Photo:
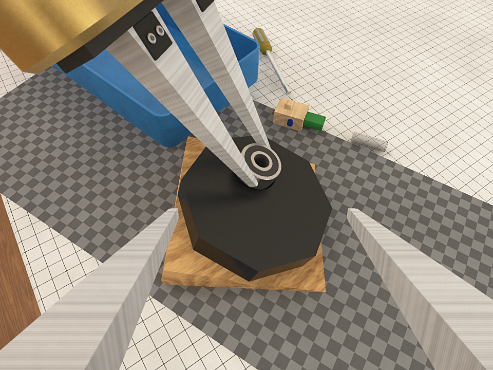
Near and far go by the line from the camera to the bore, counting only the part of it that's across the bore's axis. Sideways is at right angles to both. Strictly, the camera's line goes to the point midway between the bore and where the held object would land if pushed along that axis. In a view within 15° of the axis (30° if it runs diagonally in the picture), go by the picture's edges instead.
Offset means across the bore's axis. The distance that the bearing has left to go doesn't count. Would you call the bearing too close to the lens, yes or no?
Yes
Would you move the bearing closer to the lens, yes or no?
No
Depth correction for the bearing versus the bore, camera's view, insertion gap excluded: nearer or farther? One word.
farther
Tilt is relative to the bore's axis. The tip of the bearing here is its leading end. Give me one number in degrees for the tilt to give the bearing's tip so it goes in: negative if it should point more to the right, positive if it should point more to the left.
-5.0°
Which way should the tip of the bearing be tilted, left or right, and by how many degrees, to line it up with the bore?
Right, 5.0 degrees
